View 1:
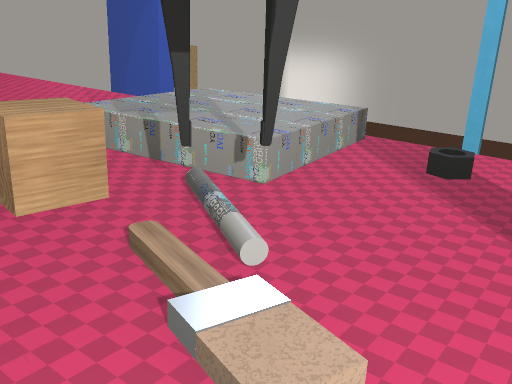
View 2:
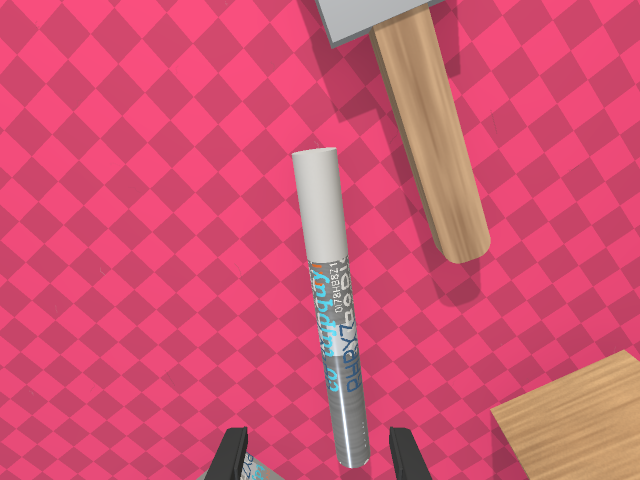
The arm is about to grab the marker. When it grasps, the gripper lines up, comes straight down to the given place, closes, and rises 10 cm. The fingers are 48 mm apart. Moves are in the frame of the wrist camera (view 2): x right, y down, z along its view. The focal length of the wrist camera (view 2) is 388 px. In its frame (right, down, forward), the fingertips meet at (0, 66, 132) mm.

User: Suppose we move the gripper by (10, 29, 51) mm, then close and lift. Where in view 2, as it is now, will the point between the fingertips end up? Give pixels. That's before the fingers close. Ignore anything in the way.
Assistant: (340, 442)

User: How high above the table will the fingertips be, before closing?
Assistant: 6 mm

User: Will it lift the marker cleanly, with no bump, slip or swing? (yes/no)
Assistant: yes

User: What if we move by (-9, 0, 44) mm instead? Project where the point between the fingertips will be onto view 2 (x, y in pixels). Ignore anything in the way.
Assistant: (298, 385)

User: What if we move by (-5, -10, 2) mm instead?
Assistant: (304, 401)

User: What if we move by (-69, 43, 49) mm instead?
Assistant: (169, 475)
